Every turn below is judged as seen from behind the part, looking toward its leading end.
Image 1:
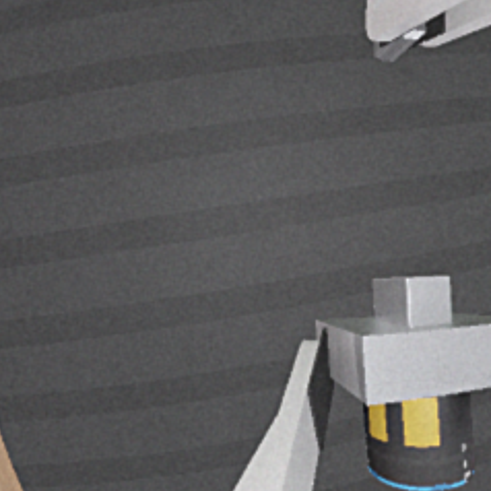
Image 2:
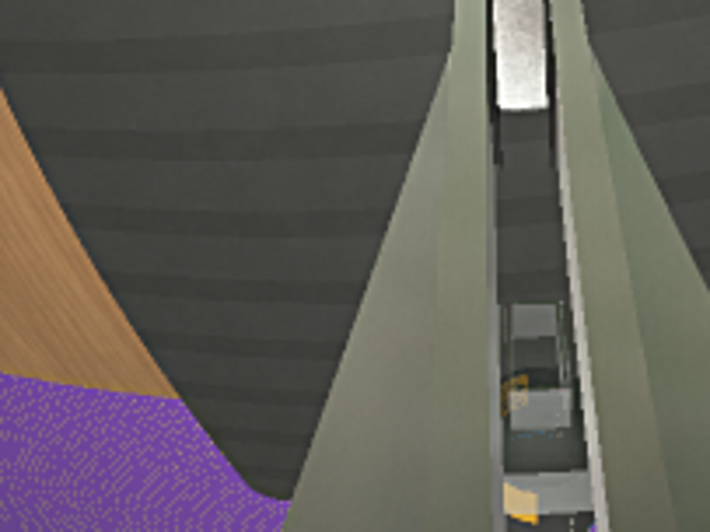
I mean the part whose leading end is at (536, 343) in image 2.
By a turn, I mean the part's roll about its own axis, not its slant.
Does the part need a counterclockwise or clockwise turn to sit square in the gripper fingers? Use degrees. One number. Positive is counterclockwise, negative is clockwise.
22
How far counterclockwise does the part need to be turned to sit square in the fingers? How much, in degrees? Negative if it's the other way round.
22
